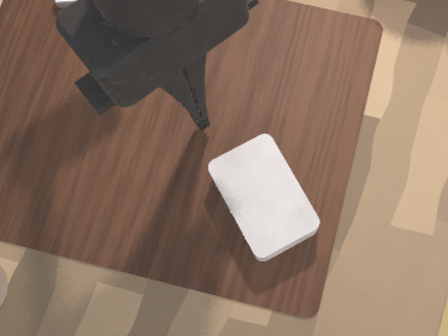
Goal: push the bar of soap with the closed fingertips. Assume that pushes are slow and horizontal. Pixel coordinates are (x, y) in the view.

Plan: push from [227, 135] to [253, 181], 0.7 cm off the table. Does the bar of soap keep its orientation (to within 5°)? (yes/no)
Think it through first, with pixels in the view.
In the view, it goes mostly down.
The center of mass is at [263, 198].
The push's line passes through the center of mass.
Pushing down, through the center of mass, slides it with almost no turn.
Answer: yes
